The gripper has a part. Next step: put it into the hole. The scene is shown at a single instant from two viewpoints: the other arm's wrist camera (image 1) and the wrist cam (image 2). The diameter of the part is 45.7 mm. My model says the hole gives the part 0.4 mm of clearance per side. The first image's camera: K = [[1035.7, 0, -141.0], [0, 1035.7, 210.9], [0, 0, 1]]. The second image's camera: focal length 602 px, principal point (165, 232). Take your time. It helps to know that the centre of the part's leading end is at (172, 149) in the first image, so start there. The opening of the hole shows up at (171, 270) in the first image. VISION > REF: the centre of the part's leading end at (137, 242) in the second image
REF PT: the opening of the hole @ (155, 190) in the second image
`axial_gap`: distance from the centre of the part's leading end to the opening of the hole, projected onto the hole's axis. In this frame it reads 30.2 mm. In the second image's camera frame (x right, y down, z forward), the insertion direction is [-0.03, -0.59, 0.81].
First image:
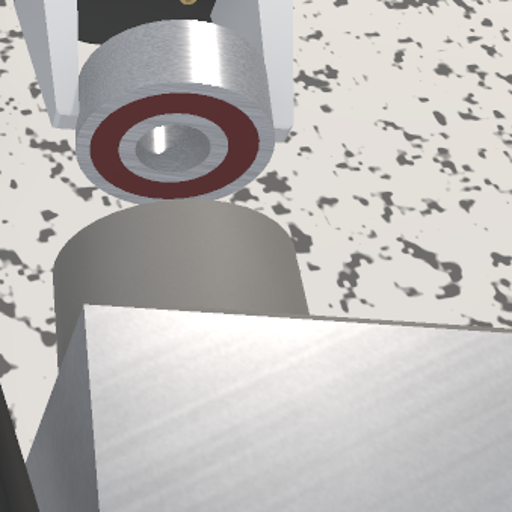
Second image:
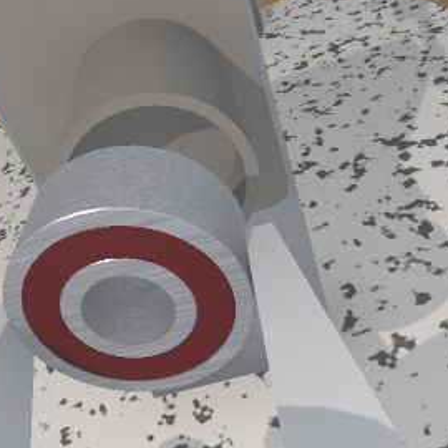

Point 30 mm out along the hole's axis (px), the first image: (157, 168)
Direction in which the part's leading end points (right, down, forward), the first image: [-0.14, 0.79, -0.59]
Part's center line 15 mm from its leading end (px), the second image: (131, 291)
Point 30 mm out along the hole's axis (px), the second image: (158, 264)
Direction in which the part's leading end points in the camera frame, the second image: [0.05, -0.60, 0.80]
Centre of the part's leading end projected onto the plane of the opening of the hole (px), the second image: (138, 169)
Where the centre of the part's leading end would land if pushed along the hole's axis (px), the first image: (188, 252)

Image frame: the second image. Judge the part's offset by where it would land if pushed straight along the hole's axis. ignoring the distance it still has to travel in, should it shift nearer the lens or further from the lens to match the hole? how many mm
further from the lens, 6.1 mm

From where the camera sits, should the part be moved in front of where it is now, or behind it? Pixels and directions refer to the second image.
behind

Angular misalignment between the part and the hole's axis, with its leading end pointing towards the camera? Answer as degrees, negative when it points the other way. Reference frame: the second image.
1.0

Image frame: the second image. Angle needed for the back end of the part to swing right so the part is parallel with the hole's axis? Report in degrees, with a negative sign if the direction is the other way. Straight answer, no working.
4.3

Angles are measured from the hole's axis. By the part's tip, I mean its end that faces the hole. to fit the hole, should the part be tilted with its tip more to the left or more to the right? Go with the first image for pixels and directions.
right

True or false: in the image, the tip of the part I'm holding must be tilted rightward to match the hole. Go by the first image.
True
